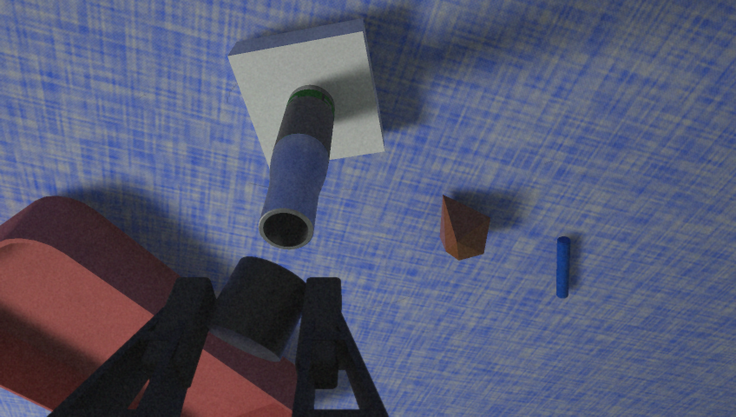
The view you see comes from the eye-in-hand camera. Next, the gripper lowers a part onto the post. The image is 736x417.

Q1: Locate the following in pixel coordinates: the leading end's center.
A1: (276, 277)
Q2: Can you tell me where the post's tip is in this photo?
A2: (285, 230)
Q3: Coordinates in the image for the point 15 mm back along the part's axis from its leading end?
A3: (244, 335)
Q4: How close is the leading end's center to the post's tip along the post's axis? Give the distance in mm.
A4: 16.8 mm
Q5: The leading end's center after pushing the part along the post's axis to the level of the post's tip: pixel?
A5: (285, 230)
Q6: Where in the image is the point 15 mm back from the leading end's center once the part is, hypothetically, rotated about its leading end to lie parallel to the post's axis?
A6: (265, 329)
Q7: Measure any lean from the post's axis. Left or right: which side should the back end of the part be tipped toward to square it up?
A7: Right
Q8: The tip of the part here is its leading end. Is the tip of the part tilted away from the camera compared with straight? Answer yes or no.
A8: no
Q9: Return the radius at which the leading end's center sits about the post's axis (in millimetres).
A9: 0.1 mm
